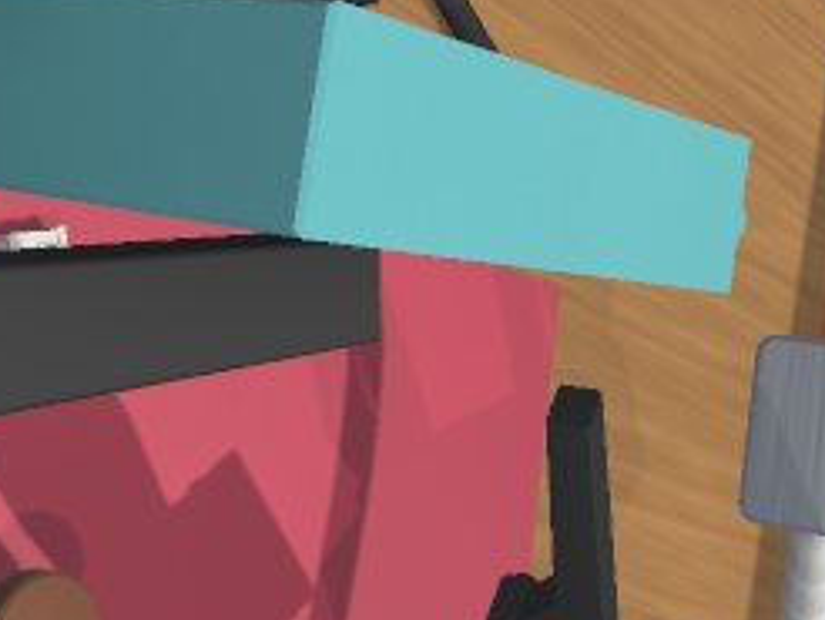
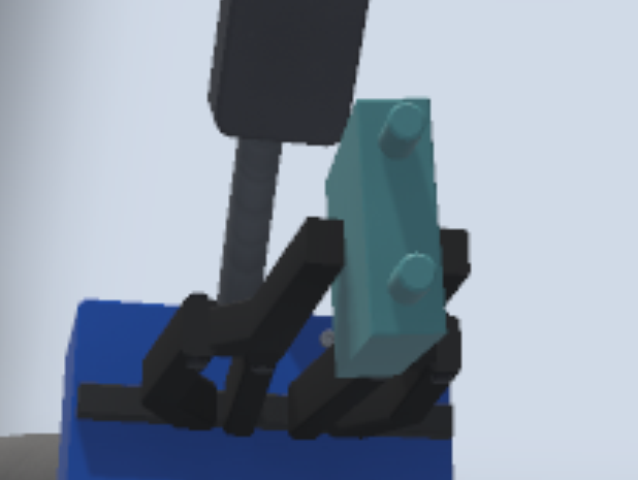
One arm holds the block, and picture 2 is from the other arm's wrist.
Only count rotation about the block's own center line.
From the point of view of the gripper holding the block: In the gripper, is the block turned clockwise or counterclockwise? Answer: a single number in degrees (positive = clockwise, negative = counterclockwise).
5

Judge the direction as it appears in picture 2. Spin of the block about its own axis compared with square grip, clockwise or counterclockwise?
counterclockwise

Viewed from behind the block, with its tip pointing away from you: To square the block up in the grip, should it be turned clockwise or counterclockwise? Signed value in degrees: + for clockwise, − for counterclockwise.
-5
